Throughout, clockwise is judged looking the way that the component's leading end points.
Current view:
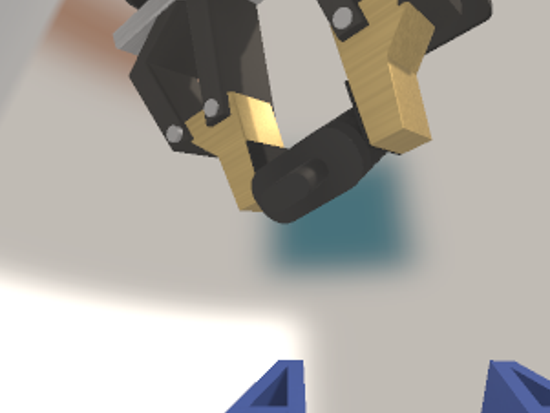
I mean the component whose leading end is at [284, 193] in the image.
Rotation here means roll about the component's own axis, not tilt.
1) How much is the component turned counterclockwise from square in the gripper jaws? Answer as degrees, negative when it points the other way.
-5
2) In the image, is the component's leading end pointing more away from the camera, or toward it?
Toward
